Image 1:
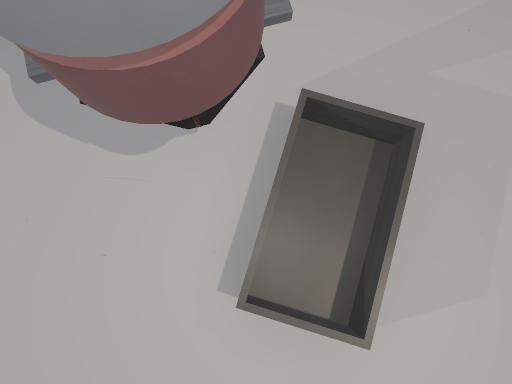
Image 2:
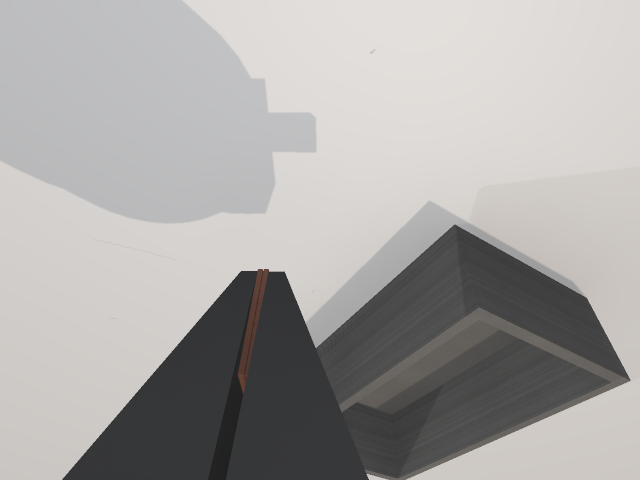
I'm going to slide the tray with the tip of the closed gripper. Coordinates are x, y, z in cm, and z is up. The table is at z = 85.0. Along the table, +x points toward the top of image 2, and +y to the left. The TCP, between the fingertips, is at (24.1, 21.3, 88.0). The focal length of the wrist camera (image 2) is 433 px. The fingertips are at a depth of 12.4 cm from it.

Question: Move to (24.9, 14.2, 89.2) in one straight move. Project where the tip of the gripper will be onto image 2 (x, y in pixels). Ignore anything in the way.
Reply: (542, 307)

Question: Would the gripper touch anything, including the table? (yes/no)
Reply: no

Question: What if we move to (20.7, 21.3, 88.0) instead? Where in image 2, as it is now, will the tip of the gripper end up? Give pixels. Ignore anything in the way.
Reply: (274, 351)
